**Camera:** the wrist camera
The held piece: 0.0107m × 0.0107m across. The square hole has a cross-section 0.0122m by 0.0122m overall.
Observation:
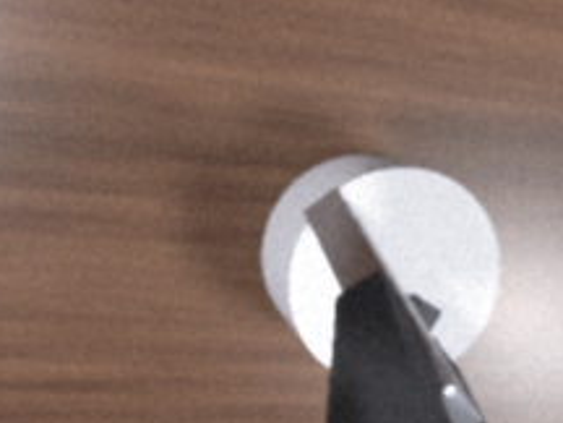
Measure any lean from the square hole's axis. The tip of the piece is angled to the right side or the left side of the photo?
It is angled to the right side.
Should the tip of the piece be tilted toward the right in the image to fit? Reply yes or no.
no
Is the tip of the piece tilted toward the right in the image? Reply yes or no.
yes
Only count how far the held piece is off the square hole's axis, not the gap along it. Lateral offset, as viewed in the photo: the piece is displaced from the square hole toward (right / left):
Left
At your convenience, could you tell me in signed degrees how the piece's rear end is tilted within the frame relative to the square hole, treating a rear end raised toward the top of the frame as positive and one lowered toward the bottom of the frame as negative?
-16°
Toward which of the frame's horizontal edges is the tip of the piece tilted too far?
Toward the top edge
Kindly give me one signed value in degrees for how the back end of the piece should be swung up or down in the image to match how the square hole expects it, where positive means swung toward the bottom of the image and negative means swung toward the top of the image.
-16°
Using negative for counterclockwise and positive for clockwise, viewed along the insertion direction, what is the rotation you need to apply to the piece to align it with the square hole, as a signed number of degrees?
-17°
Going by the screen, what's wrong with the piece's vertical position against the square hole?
It's high
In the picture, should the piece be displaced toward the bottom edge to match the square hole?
Yes
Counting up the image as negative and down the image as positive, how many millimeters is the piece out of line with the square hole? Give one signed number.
-31.5 mm
